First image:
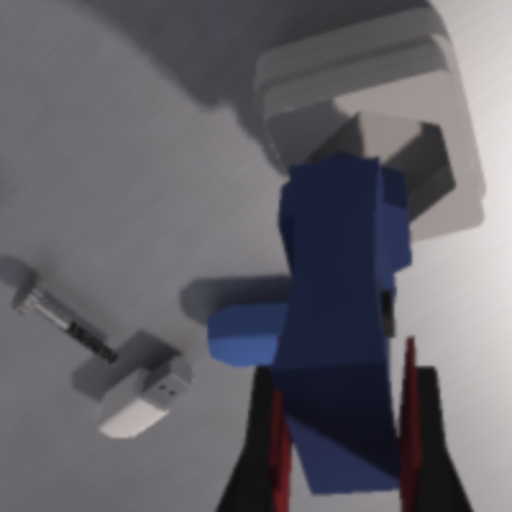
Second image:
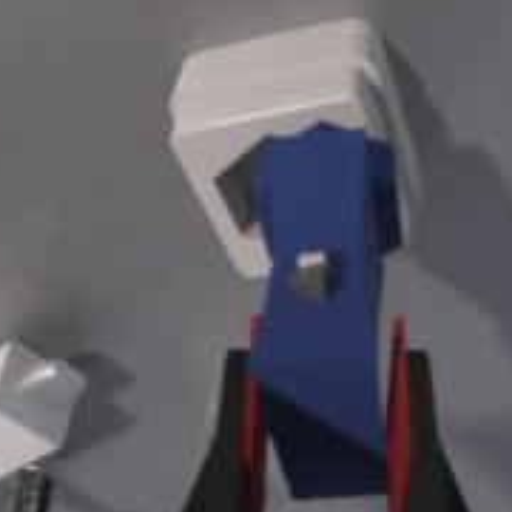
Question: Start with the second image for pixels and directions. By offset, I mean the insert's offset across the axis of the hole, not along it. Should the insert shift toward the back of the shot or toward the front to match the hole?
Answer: Toward the back

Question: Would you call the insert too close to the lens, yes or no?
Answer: Yes

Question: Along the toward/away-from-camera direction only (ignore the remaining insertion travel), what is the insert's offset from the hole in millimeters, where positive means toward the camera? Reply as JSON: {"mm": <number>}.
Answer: {"mm": 7}

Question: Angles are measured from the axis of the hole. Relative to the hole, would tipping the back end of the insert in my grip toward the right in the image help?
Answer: No

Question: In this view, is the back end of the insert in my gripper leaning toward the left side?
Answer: No

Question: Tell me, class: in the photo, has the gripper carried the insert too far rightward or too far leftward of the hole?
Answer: It has carried it too far rightward.

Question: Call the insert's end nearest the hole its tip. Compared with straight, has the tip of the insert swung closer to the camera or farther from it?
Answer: farther

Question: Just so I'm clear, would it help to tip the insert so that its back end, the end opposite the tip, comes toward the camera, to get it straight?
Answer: No

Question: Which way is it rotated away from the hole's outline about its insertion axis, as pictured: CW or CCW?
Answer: CW

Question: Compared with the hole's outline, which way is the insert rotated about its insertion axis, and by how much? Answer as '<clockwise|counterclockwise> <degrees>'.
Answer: clockwise 9
